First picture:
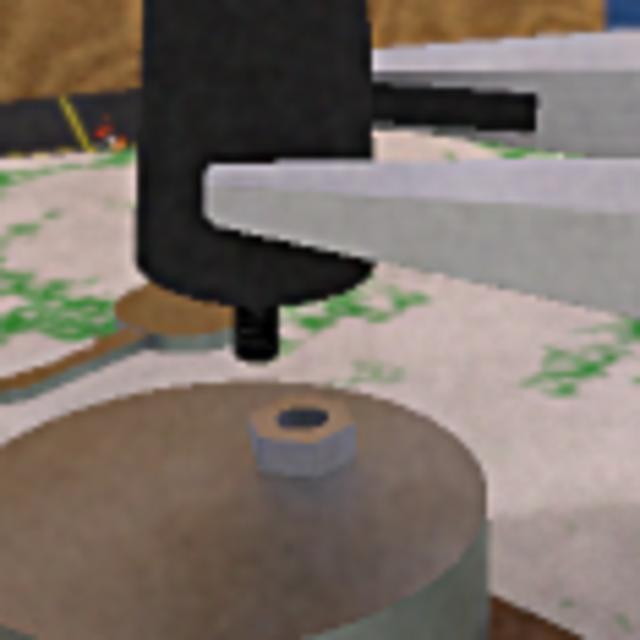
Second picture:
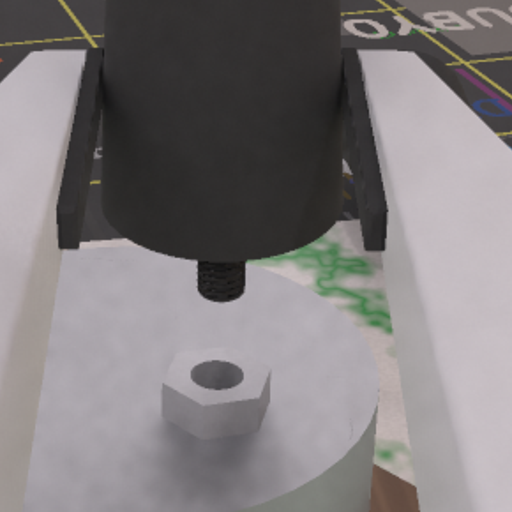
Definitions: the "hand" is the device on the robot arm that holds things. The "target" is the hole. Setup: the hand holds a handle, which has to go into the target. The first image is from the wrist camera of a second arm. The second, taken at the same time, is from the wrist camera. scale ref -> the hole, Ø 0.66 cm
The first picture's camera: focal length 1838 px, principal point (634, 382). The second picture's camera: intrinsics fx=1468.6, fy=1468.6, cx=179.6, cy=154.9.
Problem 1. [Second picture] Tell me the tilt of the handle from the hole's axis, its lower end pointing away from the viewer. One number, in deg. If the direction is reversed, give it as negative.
4

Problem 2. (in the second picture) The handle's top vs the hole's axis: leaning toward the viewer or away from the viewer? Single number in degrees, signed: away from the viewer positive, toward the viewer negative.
-4

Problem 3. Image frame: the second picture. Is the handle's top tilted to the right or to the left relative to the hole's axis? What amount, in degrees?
Left, 1 degree

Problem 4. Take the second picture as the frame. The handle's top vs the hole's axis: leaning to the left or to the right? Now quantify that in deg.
Left, 1 degree

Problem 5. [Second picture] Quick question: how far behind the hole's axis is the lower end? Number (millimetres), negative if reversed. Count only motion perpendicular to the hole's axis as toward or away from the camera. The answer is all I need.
5.1
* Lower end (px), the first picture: (256, 353)
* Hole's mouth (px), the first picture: (301, 418)
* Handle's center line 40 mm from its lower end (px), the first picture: (257, 40)
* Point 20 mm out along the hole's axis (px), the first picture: (292, 271)
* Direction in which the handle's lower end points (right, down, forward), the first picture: [-0.10, 0.88, 0.46]
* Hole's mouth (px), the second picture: (217, 374)
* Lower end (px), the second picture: (221, 289)
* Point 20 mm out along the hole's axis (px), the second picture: (221, 228)
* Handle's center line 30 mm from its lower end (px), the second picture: (222, 66)
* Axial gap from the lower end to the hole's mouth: 9.0 mm
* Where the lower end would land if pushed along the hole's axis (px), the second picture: (219, 352)
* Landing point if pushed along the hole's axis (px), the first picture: (261, 418)
